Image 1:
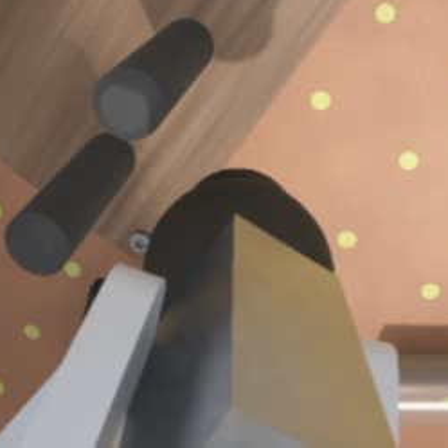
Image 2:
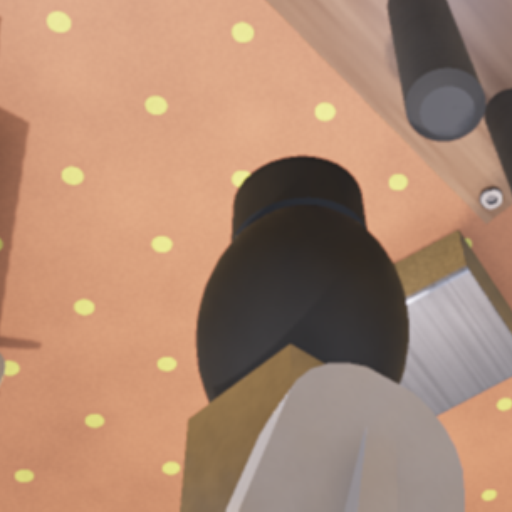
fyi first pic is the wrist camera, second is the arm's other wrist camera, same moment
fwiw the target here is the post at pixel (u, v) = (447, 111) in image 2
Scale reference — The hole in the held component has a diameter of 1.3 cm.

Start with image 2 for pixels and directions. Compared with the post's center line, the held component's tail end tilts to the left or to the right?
right
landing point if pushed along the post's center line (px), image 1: (240, 217)
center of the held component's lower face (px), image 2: (299, 204)
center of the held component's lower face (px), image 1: (238, 223)
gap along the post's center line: 2.3 mm
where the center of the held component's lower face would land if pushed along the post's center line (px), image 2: (299, 196)
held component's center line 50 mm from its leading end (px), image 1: (239, 371)
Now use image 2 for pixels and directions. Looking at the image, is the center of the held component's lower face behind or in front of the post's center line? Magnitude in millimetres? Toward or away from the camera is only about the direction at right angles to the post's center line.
behind, 11.7 mm
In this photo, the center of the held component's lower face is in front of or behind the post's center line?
behind
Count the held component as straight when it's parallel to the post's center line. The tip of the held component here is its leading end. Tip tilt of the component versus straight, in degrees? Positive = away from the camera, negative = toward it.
-9°
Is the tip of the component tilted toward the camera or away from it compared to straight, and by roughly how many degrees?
Toward the camera, 9°
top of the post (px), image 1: (124, 107)
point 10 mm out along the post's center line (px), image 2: (456, 143)
